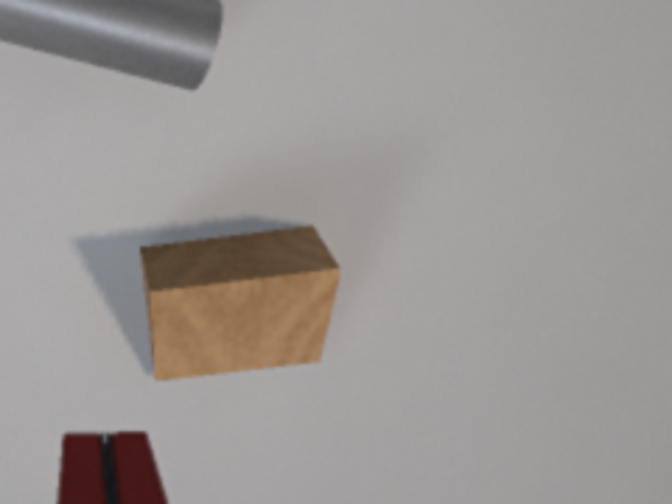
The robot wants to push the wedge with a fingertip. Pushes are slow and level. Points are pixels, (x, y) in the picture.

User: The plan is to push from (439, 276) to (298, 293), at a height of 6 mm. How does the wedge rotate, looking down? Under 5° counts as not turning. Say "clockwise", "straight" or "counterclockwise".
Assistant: straight
